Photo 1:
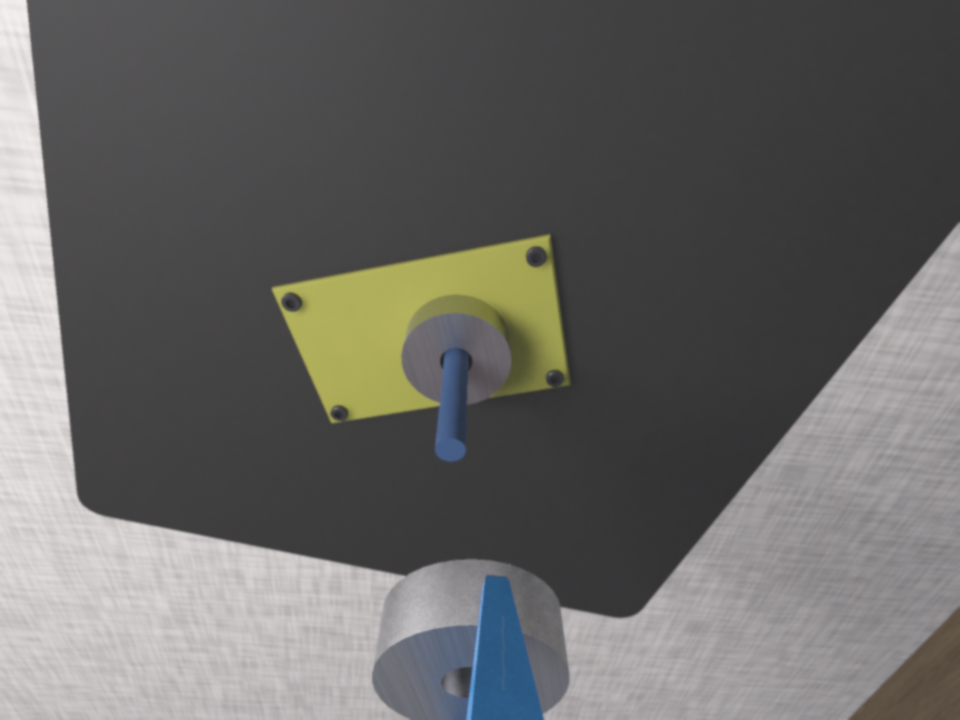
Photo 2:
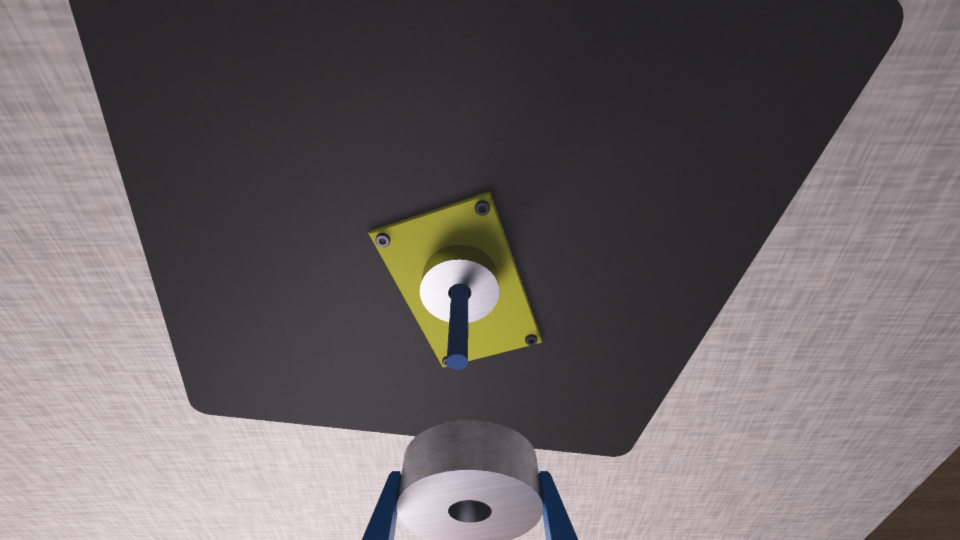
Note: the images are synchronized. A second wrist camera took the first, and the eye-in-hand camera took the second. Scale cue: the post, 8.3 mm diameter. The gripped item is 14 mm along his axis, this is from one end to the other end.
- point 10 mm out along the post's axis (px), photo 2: (456, 382)
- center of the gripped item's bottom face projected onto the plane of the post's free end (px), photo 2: (470, 348)
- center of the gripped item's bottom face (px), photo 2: (470, 461)
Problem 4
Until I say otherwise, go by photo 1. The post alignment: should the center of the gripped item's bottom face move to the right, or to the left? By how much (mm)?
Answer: left, 6.6 mm
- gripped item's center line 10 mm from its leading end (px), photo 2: (469, 497)
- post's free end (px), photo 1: (450, 450)
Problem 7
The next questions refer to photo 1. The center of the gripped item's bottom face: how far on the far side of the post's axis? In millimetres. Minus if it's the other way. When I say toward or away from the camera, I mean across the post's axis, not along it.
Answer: 5.6
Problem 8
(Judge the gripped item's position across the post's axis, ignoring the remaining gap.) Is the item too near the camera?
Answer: No
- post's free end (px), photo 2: (457, 362)
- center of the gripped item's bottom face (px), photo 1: (471, 616)
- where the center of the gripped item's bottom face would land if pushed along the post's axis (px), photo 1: (473, 466)
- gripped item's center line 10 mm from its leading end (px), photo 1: (471, 663)
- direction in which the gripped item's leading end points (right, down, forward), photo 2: [0.01, -0.54, 0.84]
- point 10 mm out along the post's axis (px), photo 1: (448, 476)
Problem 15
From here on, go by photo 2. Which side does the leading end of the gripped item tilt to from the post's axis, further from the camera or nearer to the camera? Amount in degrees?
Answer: 0°
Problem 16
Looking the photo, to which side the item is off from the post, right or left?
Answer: Right
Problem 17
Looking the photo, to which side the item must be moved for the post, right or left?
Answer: Left
